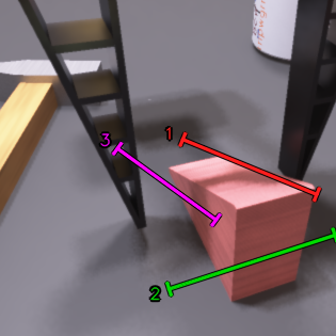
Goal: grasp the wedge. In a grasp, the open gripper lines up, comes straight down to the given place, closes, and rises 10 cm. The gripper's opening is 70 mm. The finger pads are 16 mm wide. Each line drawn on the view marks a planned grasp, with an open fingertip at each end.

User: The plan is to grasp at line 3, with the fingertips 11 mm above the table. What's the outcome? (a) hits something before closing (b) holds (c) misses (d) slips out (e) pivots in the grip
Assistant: a
